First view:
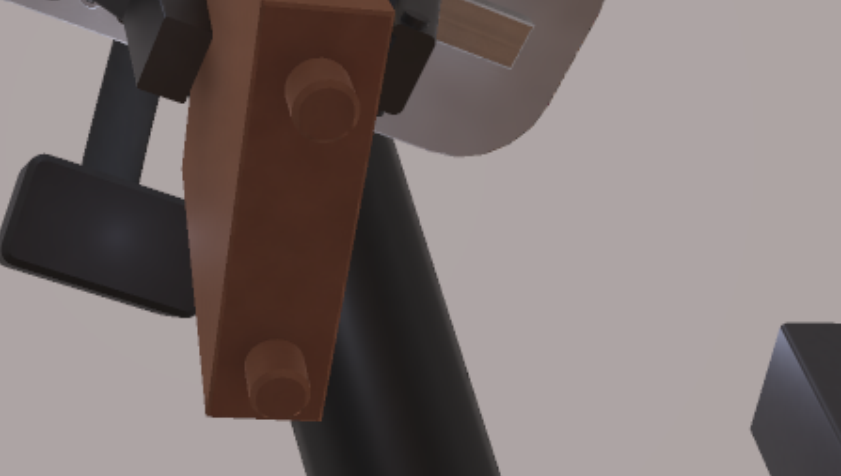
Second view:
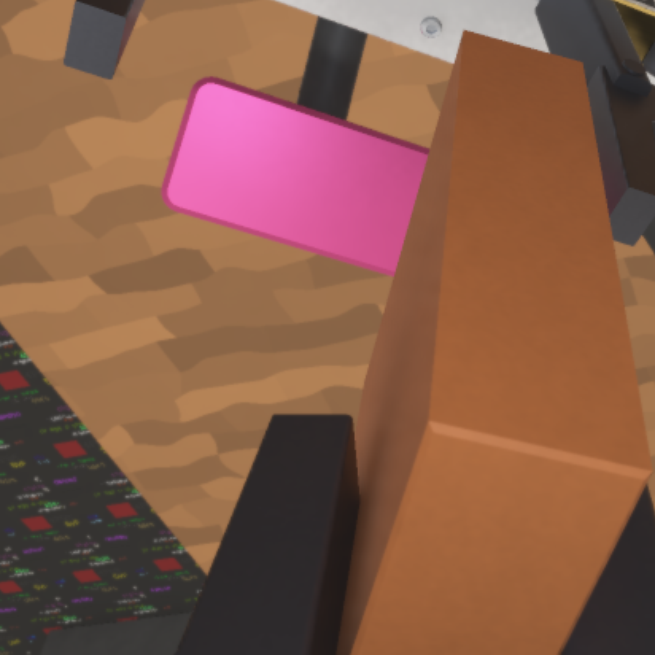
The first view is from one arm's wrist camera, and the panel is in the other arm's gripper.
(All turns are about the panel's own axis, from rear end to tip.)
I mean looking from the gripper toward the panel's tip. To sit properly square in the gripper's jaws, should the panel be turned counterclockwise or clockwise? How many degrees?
16 degrees counterclockwise

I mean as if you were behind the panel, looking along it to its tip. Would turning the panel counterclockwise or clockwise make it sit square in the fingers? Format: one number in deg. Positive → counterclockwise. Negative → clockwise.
16

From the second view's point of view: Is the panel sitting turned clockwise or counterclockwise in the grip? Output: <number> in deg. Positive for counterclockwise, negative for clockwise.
-16
